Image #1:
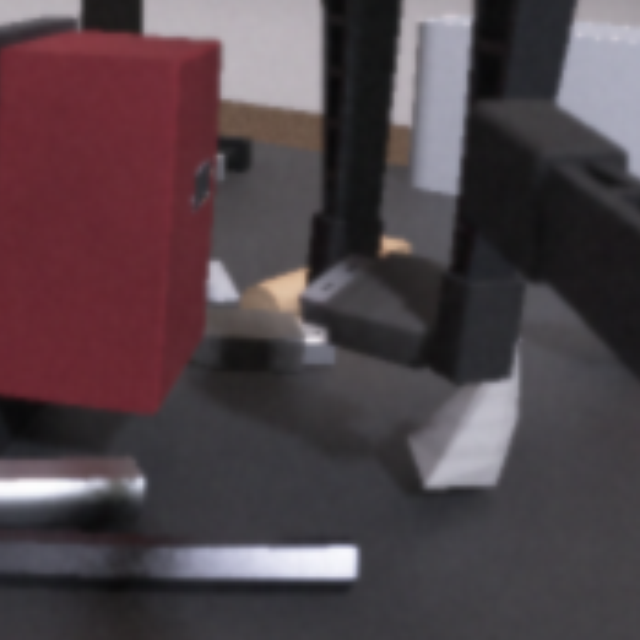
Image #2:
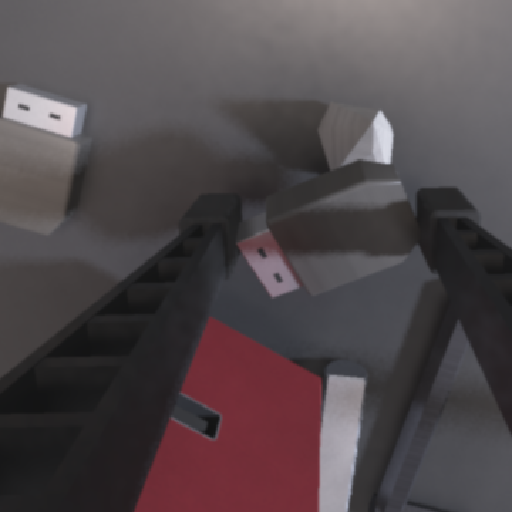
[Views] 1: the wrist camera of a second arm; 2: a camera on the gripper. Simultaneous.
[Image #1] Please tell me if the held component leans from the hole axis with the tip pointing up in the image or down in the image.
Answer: Up
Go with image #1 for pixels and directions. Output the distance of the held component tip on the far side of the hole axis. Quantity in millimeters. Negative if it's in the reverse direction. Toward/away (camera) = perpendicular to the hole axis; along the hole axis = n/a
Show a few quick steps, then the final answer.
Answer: Image #1: tip at (327, 288), hole at (202, 184)
Image #2: tip at (253, 261), hole at (177, 405)
Let g be the gap along the axis, d the offset away from image #1's camera, and s the offset downward in image #1
s ≈ 18.0 mm
In image #1 it looks 26.5 mm out along the axis: 0.99 g + 0.15 d - 0.01 s = 26.5
In image #2 it looks -3.1 mm across the axis (right is positive): -1.0 d + 0.08 s = -3.1
Solving: g = 26.3 mm, d = 4.5 mm
=> 4.5
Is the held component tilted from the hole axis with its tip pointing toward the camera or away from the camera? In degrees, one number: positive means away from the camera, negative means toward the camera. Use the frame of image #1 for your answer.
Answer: 34
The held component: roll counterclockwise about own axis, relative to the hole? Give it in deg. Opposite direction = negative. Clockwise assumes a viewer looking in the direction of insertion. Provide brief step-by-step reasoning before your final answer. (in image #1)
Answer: Across its tip, its midline runs from (324, 273) to (329, 302)
Matched to the hole, that would run from (328, 271) to (325, 304)
So it's rolled about 19° counterclockwise
=> 19
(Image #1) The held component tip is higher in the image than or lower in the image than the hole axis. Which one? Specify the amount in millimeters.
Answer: 18.0 mm lower
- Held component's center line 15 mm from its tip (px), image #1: (387, 303)
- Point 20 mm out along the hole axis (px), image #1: (303, 193)
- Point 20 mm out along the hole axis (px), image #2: (227, 328)
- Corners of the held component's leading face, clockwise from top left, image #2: (235, 223), (271, 278), (272, 298), (234, 243)
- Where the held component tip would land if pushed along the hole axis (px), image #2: (195, 353)
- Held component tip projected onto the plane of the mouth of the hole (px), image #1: (196, 275)
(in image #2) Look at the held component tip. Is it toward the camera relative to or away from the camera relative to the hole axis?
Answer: Away
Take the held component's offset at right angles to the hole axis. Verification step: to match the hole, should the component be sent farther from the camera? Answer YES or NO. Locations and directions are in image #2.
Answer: NO
